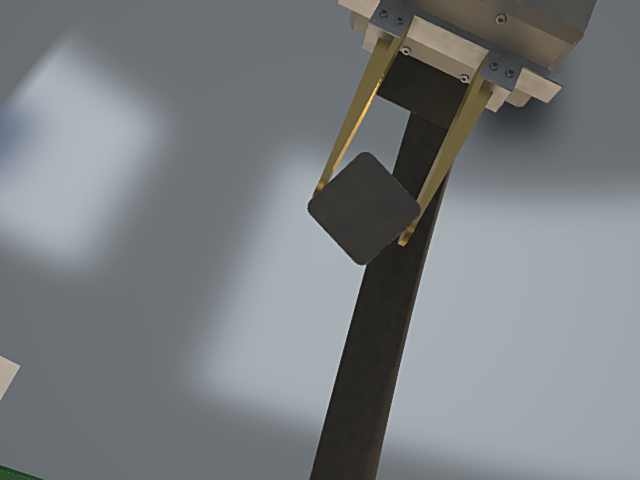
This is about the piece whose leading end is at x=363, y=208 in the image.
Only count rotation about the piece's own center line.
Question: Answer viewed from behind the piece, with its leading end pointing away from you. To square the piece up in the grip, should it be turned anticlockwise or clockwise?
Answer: clockwise
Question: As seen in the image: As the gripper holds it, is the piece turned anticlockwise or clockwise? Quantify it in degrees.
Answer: clockwise, 20°
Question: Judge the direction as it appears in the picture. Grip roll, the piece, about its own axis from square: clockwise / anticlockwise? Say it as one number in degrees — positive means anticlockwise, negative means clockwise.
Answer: -20
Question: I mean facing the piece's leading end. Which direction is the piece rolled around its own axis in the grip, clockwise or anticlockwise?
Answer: clockwise
